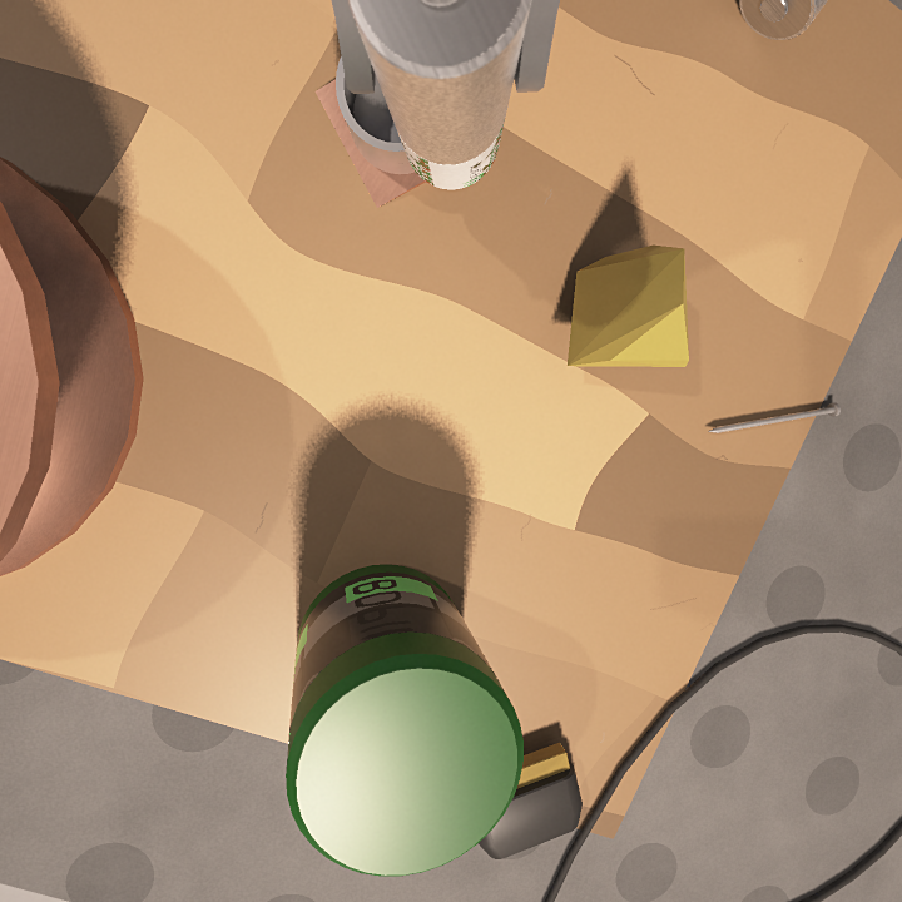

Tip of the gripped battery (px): (451, 138)
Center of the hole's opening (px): (395, 86)
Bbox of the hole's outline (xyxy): [344, 29, 446, 142]
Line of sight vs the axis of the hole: 18 degrees
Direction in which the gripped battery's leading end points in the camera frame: [0.03, -0.24, 0.97]
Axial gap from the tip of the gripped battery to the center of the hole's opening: 1.7 mm
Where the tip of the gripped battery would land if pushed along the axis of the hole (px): (451, 140)

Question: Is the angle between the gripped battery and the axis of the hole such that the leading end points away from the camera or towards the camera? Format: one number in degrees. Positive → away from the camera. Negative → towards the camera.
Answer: 1

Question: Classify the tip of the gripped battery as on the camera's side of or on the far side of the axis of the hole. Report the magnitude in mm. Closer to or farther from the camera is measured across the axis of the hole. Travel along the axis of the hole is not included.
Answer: 10.7 mm to the camera's side

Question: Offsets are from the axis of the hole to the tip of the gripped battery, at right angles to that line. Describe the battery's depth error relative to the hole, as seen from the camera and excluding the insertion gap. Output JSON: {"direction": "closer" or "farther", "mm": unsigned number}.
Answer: {"direction": "closer", "mm": 10.7}

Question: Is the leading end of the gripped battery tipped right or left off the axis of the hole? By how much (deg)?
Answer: 3 degrees right

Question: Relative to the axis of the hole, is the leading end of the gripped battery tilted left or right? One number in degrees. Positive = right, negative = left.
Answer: 3
